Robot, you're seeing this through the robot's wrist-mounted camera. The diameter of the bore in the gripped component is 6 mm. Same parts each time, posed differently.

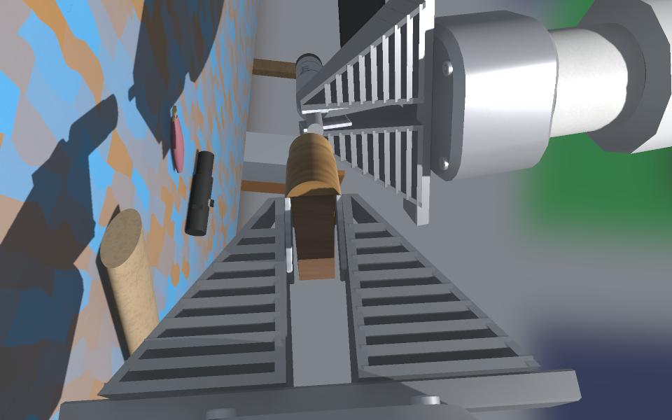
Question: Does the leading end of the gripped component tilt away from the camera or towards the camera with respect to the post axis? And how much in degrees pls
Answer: 2° away
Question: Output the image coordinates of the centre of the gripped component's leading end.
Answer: [310, 153]

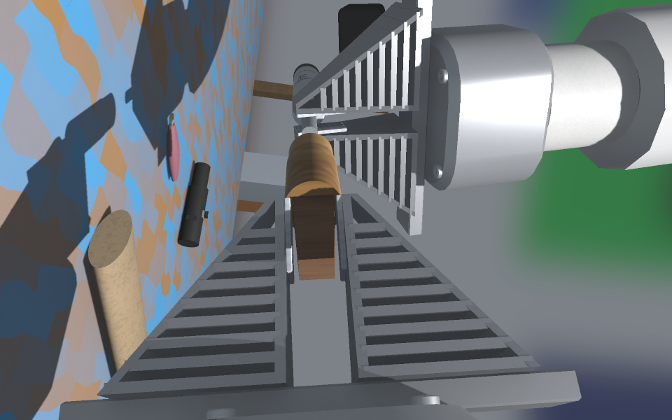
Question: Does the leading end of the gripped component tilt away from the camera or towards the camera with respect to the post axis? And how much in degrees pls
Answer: 0°
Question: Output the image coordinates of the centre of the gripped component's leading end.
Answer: [310, 153]

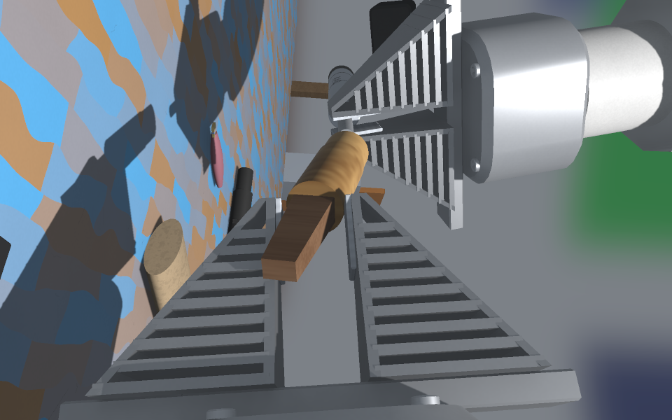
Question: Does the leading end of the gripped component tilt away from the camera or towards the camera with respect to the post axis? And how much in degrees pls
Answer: 0°
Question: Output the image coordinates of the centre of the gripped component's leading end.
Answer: [346, 151]

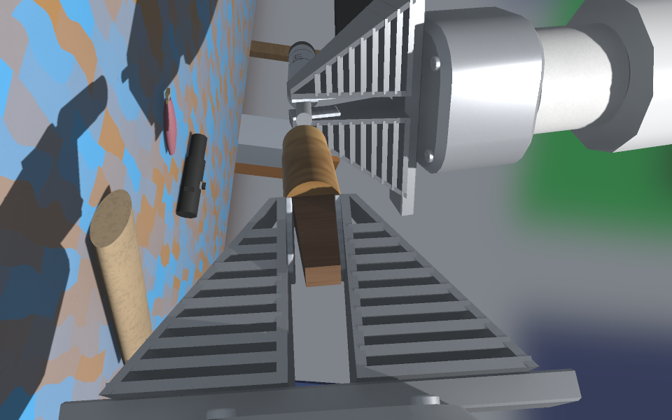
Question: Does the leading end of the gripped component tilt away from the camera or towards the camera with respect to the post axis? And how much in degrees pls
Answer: 0°
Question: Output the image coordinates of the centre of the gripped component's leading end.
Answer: [304, 145]

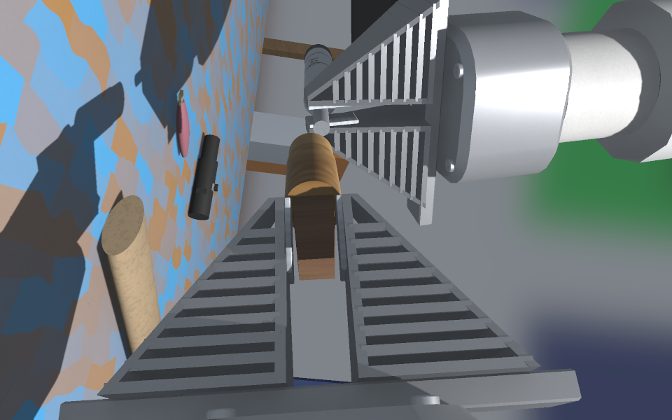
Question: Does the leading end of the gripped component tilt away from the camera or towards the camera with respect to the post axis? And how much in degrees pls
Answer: 4° away
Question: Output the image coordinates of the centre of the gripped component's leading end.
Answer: [310, 153]

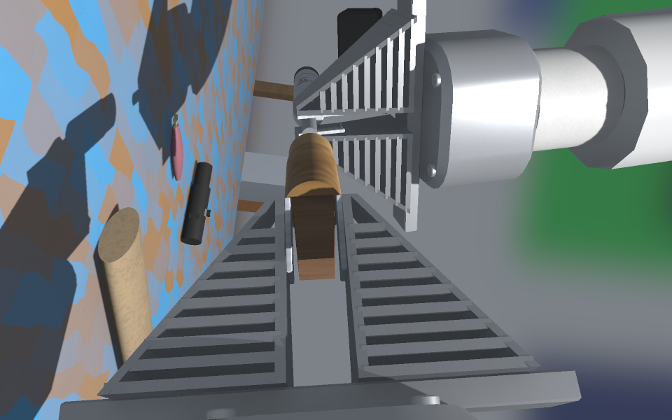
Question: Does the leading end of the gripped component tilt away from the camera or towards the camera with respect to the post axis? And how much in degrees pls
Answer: 0°
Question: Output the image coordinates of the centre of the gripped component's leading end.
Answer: [310, 153]

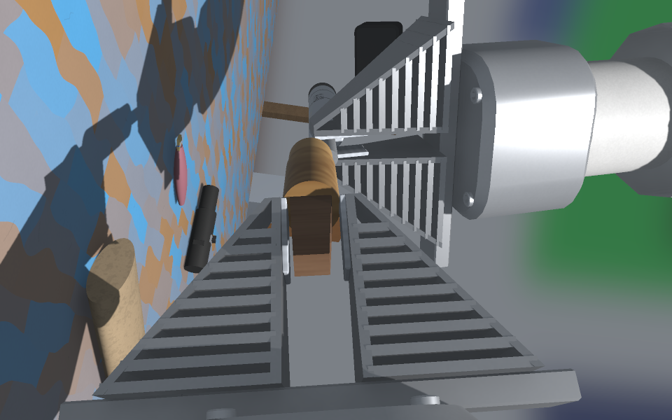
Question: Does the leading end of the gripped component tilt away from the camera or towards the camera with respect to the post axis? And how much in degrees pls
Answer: 0°
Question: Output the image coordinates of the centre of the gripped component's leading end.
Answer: [310, 158]

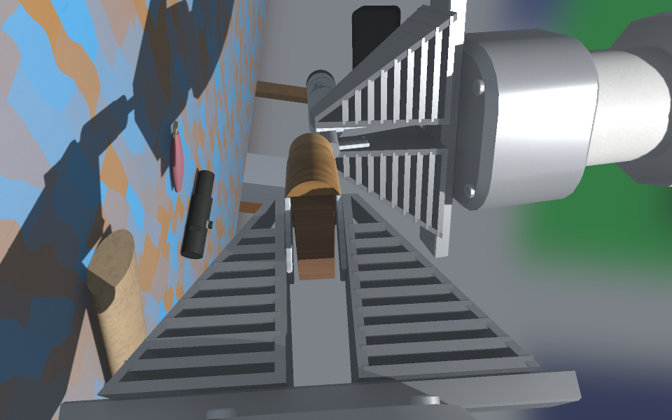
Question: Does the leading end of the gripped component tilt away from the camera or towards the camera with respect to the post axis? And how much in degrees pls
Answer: 0°
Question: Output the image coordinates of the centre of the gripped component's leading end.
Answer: [310, 153]
